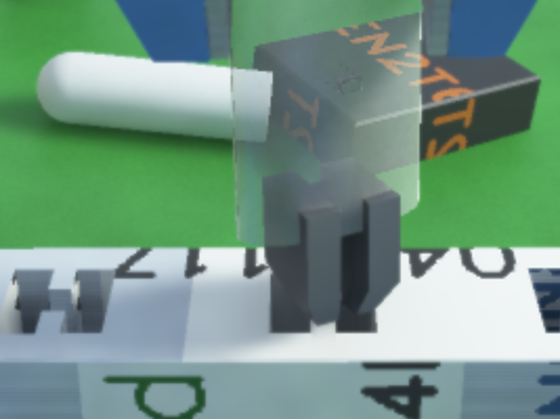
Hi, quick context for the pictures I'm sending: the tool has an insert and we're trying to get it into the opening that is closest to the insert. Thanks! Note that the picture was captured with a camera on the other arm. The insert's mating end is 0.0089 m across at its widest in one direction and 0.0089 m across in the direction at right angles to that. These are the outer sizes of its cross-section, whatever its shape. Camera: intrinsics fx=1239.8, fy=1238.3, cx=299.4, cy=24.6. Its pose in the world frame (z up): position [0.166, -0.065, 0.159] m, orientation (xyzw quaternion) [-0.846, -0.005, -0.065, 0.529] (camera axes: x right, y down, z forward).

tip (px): (331, 302)
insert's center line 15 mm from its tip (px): (329, 150)
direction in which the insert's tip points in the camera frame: [0.02, 0.95, 0.32]
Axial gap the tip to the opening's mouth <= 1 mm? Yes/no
yes
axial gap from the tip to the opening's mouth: 0.5 mm
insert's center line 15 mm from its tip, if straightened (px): (333, 158)
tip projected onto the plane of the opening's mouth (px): (331, 306)
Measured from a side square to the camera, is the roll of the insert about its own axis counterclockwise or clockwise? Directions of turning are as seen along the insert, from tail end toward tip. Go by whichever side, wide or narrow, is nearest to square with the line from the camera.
counterclockwise
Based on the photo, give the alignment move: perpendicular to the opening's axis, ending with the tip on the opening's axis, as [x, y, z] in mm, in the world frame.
[-0.7, 1.1, -0.1]
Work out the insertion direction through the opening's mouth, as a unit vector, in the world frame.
[0.12, -0.03, -0.99]
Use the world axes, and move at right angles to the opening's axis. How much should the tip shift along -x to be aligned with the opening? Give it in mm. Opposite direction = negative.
0.7
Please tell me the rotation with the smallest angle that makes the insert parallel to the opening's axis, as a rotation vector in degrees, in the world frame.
[6, 1, 1]
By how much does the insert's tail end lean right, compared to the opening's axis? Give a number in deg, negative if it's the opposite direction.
-1
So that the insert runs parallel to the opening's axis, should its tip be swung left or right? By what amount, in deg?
1 degree left
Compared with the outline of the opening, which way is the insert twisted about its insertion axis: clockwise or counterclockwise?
It's twisted counterclockwise.
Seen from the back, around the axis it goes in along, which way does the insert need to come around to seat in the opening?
Clockwise
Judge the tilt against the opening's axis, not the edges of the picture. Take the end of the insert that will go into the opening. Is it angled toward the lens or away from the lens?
Toward the lens
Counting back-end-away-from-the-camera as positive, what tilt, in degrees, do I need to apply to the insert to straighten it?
-6 degrees
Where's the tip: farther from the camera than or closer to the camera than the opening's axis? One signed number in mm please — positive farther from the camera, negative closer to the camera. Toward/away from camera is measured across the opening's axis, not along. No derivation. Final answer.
-1.0
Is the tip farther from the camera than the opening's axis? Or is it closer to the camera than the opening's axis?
closer
